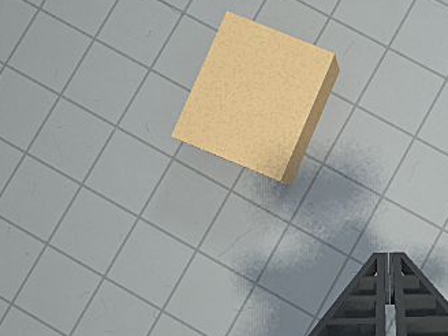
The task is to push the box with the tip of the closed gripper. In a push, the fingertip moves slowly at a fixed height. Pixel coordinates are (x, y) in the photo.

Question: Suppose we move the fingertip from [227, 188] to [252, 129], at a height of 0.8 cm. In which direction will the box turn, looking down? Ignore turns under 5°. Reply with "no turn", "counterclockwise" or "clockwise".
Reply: no turn
